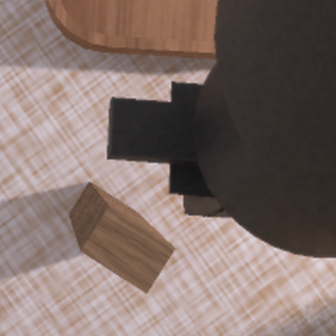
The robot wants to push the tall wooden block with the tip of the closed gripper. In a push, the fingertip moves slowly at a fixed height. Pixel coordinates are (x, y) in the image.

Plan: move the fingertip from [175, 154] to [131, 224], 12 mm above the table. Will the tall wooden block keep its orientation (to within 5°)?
No.
